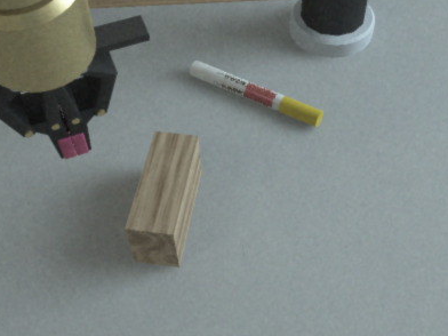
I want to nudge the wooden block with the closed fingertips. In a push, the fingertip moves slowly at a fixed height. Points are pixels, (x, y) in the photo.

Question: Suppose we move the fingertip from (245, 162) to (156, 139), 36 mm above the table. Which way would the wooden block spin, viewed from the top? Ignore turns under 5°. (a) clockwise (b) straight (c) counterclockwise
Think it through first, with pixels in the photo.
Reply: In the photo, it goes mostly left.
The center of mass is at (166, 197). Projected to the push's height, it's at (165, 189).
The push's line passes above the center of mass.
Pushing left, above the center of mass, turns it counterclockwise.
Answer: c
